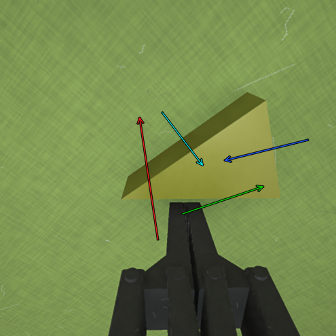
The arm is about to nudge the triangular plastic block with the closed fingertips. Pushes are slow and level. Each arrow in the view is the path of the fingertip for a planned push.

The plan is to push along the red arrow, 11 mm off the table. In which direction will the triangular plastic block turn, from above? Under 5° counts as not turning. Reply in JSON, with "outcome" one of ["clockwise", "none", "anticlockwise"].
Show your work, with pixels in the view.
The push goes from [157, 239] to [139, 117].
In the view, it goes mostly up.
The center of mass is at [215, 159].
The push's line passes left of the center of mass.
Pushing up, left of the center of mass, turns it clockwise.
Answer: {"outcome": "clockwise"}
